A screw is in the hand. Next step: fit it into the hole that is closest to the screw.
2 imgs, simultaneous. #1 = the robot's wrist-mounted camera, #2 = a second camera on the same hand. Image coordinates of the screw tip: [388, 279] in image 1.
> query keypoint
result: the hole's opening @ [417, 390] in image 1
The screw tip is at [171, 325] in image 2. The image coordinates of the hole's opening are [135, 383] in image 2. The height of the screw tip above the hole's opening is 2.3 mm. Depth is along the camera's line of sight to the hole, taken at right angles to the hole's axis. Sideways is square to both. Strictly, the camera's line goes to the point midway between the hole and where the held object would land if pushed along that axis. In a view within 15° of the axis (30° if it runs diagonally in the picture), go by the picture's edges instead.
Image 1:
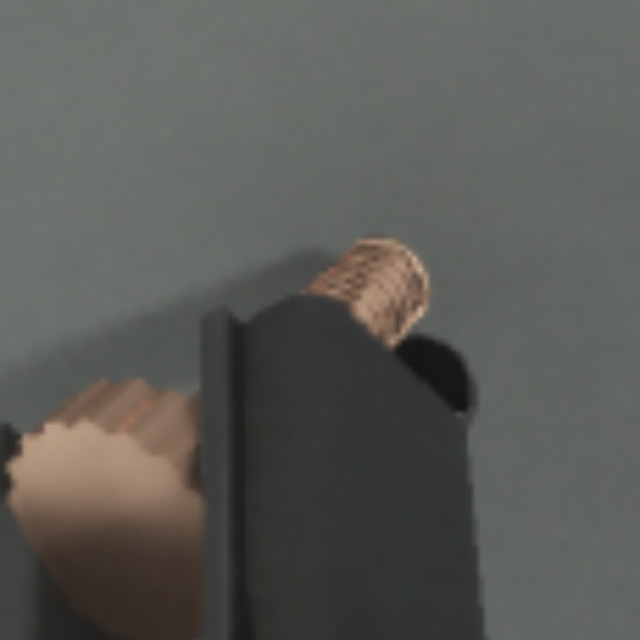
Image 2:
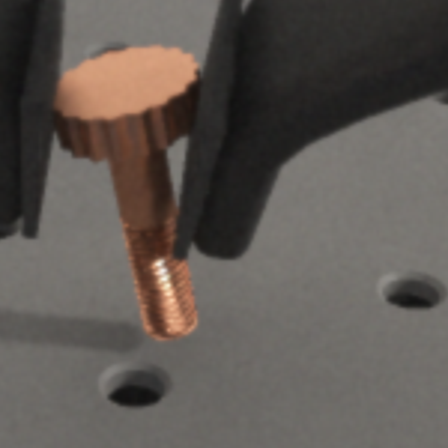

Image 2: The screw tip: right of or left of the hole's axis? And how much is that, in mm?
4 mm right
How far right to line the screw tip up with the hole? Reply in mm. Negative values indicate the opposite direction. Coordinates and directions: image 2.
-4
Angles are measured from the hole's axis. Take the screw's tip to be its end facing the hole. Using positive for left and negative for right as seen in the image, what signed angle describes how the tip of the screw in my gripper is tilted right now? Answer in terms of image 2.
-12°
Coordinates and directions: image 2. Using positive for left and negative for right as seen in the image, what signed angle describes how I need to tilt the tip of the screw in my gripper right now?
12°
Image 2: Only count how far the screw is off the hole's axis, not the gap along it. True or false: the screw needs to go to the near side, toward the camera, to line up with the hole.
True
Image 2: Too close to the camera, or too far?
Too far.
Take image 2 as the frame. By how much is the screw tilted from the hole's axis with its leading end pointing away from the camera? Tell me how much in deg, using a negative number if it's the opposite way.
0
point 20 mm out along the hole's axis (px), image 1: [298, 548]
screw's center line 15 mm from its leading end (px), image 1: [254, 408]
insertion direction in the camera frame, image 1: [0.45, -0.54, 0.71]
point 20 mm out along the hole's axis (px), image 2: [139, 218]
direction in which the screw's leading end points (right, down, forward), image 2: [0.23, 0.72, 0.66]
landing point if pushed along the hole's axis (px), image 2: [170, 342]
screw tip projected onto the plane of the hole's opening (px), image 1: [401, 264]
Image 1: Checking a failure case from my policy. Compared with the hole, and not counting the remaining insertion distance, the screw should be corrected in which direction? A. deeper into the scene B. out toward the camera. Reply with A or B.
A
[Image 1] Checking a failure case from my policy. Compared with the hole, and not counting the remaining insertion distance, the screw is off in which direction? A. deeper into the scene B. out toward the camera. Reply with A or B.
B
